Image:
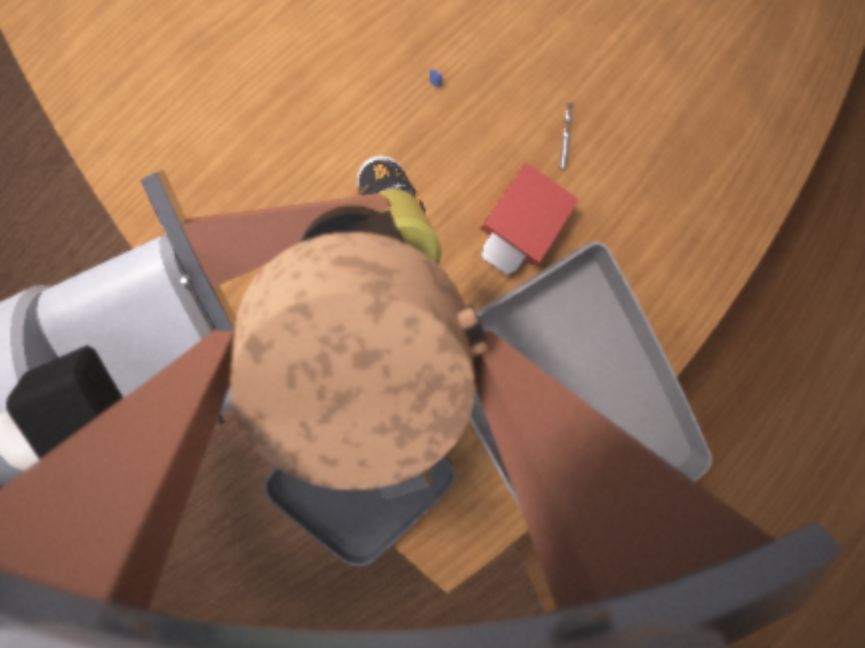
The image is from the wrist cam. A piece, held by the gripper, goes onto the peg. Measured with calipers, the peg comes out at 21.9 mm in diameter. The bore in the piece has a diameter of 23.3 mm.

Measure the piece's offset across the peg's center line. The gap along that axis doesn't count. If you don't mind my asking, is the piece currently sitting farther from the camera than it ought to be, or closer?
closer
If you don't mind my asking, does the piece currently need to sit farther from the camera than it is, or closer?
farther
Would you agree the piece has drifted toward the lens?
Yes
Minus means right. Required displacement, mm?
-14.8 mm
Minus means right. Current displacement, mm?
14.8 mm
